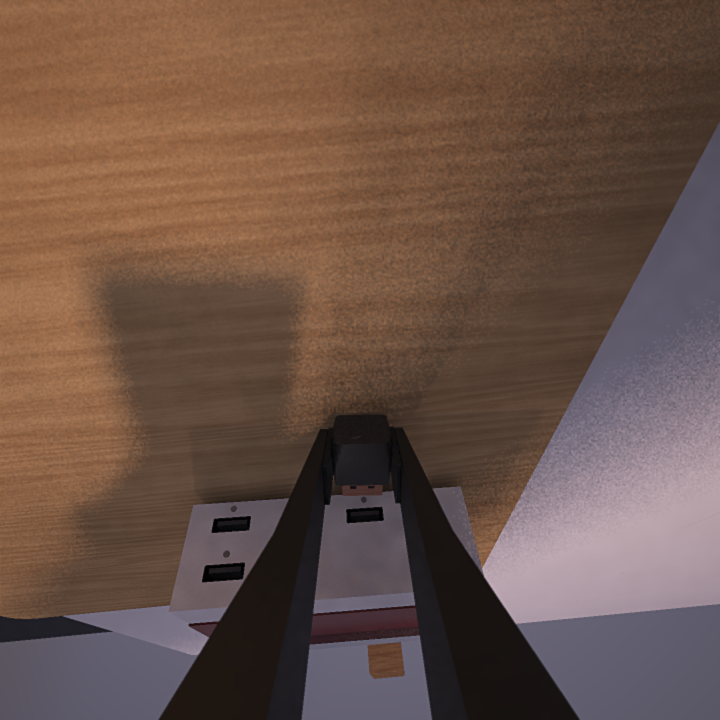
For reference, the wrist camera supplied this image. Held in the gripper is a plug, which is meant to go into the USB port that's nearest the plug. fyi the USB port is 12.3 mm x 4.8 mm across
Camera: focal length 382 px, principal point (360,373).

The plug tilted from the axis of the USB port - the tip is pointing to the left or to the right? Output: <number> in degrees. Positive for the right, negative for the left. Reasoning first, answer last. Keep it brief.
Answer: Tip at (362,489)
30 mm back along its center line: (361,434)
If it were straight, that would be at (361,434)
The difference has a component of 0.1 px to the left
At about 4.02 px/mm, that's 0.1 / 4.02 = 0.0 mm
Its back end leans asin(0.0 / 30) = 0° that way
=> 0
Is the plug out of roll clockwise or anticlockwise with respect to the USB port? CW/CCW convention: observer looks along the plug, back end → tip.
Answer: Clockwise
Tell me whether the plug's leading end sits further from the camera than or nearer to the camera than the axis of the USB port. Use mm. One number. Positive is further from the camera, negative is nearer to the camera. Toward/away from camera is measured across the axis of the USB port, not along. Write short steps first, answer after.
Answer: Tip at (362,489), USB port at (364,514)
Gap along the axis ≈ 15.3 mm
Pushed straight in, it lands at (362,509)
Its miss has a component of 5.3 px further from the camera
Scale that way ≈ 2.94 px/mm
Offset = 5.3 / 2.94 = 1.8 mm
=> 1.8
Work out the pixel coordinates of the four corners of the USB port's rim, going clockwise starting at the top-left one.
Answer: (346,509), (382,506), (384,520), (346,523)
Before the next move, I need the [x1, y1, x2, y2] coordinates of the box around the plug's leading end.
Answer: [342, 481, 382, 496]
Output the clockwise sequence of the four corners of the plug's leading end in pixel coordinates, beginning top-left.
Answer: (342,482), (381,481), (382,495), (342,496)
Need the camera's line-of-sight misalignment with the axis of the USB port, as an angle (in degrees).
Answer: 22
